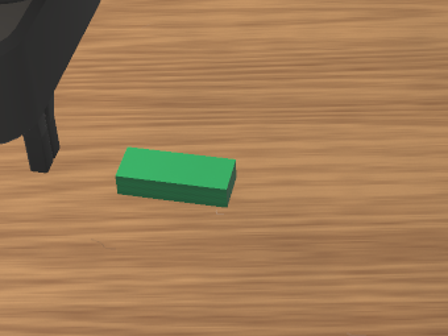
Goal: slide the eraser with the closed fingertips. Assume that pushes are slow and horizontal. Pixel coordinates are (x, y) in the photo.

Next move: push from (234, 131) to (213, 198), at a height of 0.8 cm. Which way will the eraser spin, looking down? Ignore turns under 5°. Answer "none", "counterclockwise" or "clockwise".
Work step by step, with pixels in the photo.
In the photo, it goes mostly down.
The center of mass is at (176, 176).
The push's line passes right of the center of mass.
Pushing down, right of the center of mass, turns it clockwise.
Answer: clockwise
